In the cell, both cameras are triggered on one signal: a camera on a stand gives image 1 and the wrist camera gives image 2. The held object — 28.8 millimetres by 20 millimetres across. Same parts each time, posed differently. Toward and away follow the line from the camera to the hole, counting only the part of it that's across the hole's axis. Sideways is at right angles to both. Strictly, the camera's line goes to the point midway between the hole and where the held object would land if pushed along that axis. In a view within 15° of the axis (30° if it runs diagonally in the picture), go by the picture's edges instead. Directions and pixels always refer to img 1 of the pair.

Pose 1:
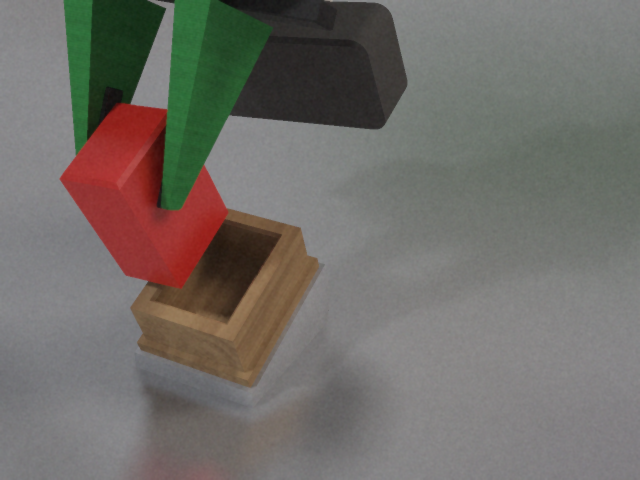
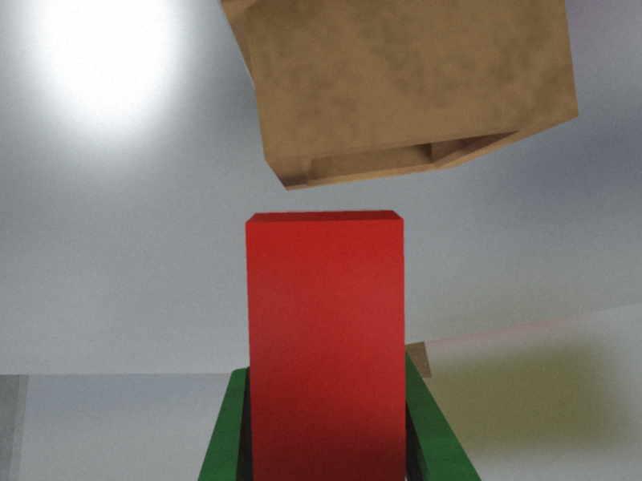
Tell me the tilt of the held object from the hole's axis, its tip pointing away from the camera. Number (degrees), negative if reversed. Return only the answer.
-3
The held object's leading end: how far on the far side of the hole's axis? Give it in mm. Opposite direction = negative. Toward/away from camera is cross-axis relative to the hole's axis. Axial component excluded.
8
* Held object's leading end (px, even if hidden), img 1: x=179, y=246
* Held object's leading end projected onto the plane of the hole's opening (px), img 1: x=184, y=258
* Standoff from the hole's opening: 6 mm

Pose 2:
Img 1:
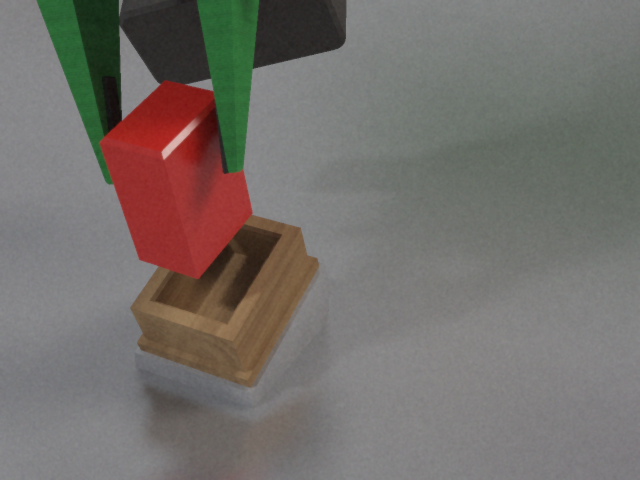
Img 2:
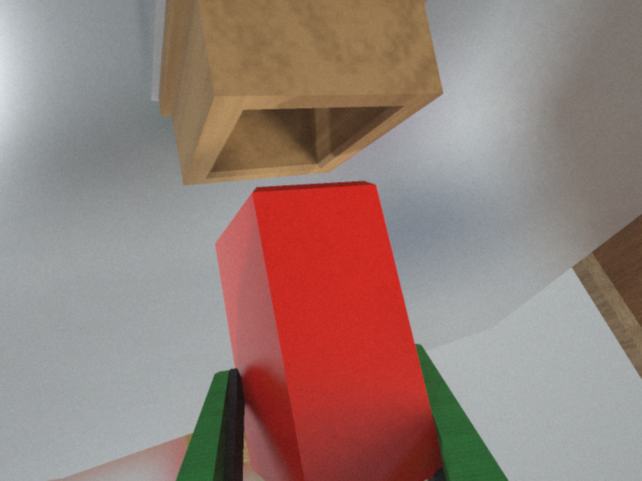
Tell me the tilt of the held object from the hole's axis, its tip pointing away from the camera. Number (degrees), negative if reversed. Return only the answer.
-6
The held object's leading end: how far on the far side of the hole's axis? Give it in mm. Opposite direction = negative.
2
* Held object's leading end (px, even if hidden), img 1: x=197, y=239
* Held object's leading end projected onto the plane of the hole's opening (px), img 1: x=207, y=264
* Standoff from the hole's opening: 11 mm

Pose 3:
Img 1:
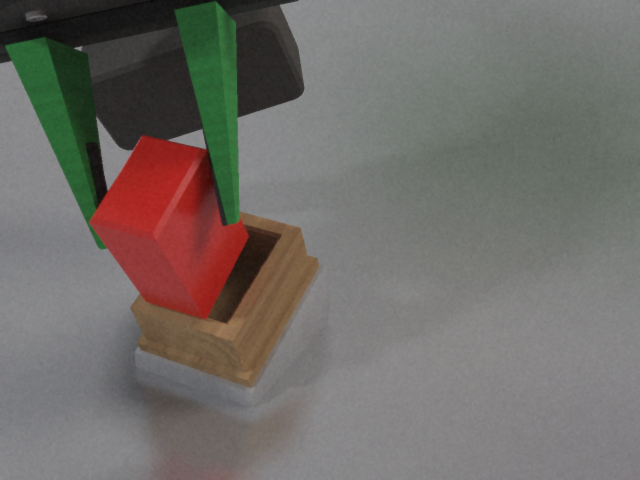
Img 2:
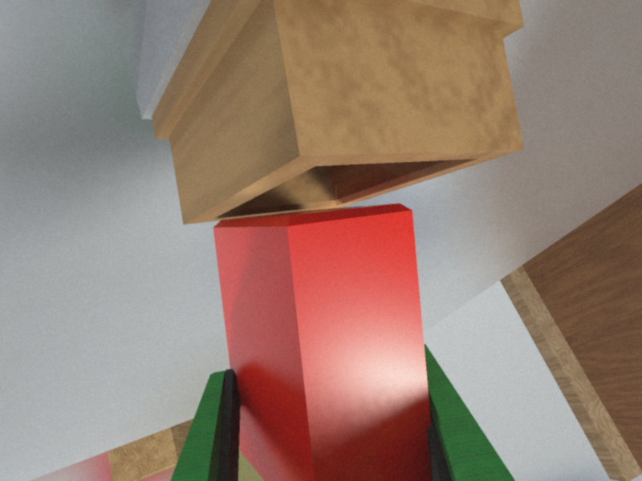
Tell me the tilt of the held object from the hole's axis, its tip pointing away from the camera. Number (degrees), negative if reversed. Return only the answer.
6
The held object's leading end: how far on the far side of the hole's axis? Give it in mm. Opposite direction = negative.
-1
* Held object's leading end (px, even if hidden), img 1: x=199, y=270
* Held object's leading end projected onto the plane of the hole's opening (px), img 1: x=200, y=275
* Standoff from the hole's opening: 2 mm

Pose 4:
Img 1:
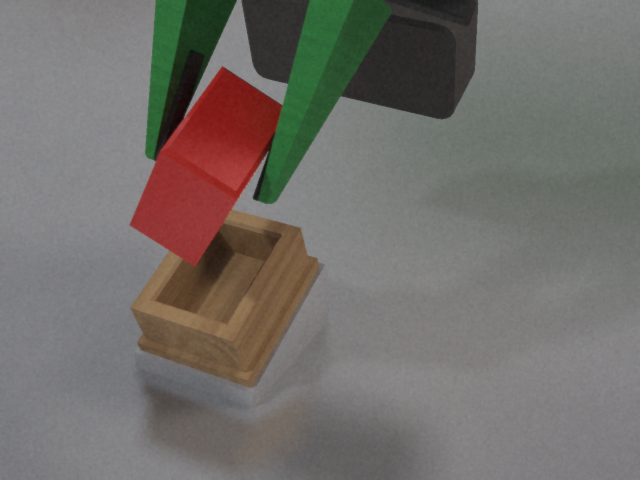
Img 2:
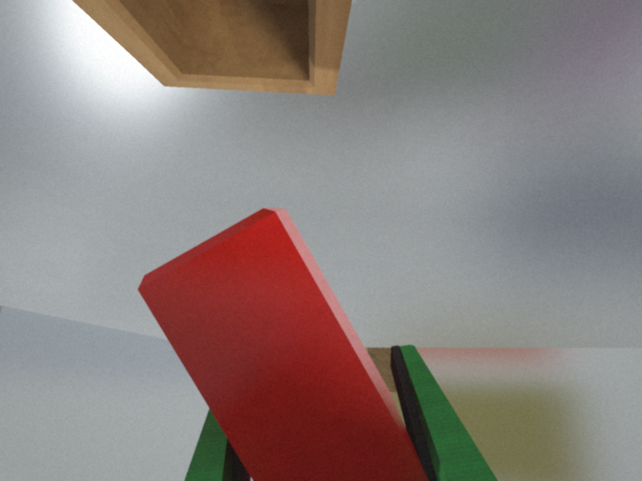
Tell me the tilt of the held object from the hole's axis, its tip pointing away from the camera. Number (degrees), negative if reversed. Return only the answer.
25
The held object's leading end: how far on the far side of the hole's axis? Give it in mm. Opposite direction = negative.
-1
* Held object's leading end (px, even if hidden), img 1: x=188, y=207
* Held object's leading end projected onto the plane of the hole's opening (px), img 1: x=212, y=272
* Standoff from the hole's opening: 29 mm
